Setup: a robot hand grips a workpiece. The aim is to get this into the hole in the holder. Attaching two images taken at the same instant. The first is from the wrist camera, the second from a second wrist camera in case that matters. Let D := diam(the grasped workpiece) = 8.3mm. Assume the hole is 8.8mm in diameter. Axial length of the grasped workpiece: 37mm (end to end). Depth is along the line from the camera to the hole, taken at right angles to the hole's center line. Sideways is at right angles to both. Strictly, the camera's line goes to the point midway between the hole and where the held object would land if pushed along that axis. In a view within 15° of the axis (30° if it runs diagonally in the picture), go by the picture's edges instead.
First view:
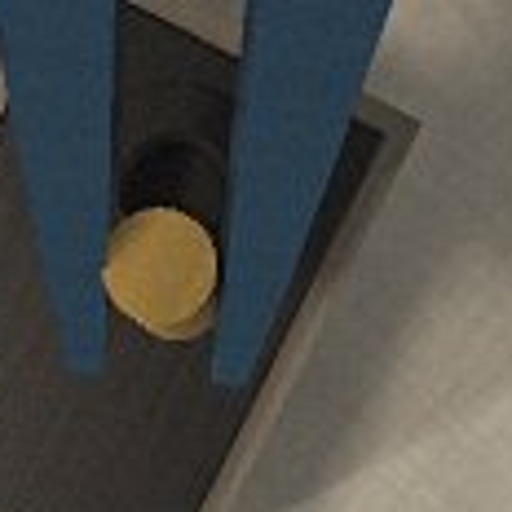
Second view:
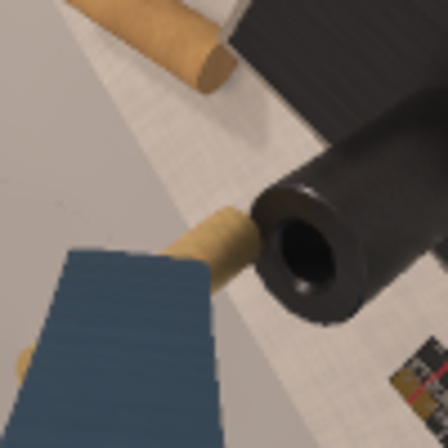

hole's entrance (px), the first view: (176, 190)
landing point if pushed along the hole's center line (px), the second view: (246, 228)
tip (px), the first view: (177, 294)
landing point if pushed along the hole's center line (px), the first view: (177, 293)
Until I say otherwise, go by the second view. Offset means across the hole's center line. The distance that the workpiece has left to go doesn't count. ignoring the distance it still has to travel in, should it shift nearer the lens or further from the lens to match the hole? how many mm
nearer the lens, 6.1 mm
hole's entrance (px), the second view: (302, 256)
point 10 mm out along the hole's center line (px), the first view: (175, 186)
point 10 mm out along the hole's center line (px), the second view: (256, 291)
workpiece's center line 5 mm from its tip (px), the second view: (214, 252)
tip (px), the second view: (235, 236)
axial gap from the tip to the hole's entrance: 0.0024 m
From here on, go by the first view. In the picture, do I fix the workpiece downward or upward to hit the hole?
Fix it upward in the picture.
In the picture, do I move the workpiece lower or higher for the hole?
Move it higher in the picture.
